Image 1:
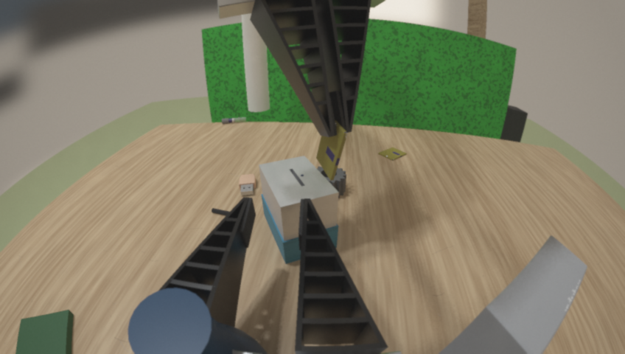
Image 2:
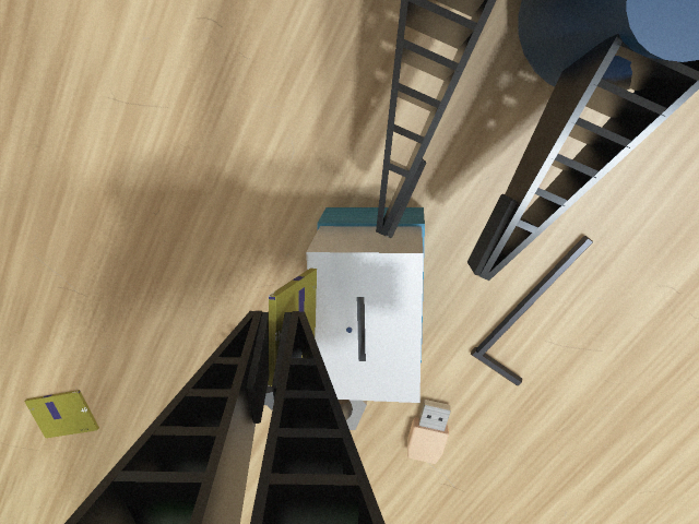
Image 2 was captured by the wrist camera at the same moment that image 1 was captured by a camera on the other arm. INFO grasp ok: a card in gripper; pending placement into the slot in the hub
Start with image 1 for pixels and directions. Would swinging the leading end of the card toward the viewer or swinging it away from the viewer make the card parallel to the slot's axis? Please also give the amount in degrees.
toward, 6°

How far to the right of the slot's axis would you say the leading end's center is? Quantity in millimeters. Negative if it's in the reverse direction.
18.0

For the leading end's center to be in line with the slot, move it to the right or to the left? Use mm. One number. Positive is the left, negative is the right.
18.0

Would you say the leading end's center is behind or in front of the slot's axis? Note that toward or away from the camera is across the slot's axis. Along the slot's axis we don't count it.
in front

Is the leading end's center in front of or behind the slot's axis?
in front

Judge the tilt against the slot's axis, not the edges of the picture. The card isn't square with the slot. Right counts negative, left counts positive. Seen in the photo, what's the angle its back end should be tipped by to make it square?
11°

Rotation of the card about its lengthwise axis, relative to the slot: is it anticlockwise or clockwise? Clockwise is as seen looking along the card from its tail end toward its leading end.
clockwise

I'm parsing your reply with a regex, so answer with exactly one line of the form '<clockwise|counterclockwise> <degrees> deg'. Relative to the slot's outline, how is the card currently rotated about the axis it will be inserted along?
clockwise 2 deg

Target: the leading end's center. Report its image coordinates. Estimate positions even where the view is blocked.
(324, 168)

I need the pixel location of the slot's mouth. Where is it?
(296, 176)

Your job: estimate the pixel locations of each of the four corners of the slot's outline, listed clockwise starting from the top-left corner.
(289, 169), (292, 168), (305, 185), (301, 186)

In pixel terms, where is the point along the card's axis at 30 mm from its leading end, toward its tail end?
(335, 125)

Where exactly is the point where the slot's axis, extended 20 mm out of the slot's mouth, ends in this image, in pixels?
(295, 149)

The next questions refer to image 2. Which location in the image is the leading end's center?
(312, 305)

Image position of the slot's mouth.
(361, 330)

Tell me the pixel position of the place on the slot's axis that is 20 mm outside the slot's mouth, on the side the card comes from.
(355, 363)

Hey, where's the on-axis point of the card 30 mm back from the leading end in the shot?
(274, 339)

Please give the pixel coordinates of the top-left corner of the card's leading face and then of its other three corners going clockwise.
(310, 267), (317, 268), (315, 342), (308, 342)

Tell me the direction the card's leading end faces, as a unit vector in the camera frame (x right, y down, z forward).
[0.25, -0.20, 0.95]

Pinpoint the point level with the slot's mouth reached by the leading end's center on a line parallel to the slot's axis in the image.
(318, 292)

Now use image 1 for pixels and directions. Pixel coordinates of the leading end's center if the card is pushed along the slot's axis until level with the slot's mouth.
(324, 182)

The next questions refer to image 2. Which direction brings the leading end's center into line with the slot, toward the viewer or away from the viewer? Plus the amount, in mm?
away, 9.3 mm

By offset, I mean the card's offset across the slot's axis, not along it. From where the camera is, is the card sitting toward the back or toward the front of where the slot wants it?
front
